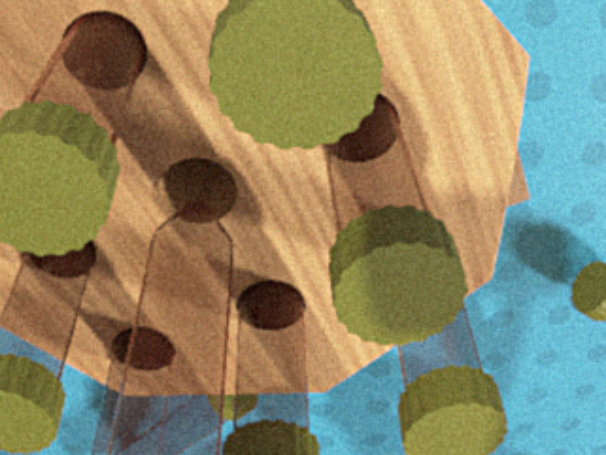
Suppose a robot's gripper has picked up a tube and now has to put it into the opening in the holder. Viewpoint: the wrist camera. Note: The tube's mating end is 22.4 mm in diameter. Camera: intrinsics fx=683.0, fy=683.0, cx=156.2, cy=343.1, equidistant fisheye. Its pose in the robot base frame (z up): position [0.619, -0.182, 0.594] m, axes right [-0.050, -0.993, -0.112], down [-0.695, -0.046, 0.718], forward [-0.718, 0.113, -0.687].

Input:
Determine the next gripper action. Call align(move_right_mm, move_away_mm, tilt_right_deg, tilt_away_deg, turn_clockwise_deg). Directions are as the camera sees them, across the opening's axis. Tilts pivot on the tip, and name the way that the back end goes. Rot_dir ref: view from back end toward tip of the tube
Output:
align(-0.4, 0.2, 1, 0, 0)

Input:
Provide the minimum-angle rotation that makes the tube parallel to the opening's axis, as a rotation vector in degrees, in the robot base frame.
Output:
[0, 0, 0]

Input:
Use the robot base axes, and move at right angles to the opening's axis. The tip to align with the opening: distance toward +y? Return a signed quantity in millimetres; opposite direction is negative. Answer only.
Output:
0.4

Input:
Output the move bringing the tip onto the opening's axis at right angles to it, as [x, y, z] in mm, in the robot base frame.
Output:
[-0.2, 0.4, 0.0]

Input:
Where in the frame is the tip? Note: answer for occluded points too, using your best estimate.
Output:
(197, 206)

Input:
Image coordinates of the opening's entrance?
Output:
(197, 191)

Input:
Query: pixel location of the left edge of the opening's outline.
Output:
(158, 187)

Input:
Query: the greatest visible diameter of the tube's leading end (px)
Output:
19 px

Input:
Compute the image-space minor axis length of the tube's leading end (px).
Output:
16 px

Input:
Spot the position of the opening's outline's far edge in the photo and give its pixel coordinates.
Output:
(194, 223)

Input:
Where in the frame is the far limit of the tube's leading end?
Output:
(196, 214)

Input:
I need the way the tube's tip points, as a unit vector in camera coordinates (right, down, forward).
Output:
[0.12, -0.71, 0.69]

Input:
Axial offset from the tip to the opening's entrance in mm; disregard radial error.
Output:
8.4 mm

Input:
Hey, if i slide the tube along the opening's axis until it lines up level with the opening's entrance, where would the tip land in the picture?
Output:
(199, 191)
